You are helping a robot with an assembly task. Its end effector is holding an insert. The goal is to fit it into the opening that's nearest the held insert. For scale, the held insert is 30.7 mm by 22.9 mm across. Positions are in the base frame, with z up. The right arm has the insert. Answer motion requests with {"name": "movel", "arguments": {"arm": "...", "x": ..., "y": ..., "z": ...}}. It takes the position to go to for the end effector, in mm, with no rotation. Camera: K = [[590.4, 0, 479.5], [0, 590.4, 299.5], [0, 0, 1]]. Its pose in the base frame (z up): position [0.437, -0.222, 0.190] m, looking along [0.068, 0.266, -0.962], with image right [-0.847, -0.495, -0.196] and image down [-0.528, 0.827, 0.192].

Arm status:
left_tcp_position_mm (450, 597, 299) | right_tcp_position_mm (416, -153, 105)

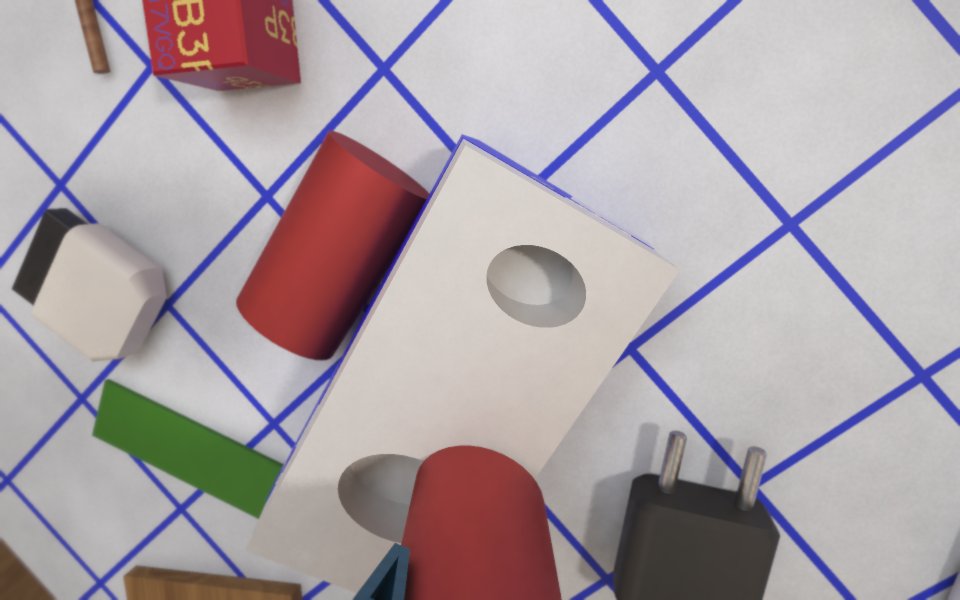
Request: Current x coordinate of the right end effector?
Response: 416

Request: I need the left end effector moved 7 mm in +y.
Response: {"name": "movel", "arguments": {"arm": "left", "x": 450, "y": 604, "z": 299}}
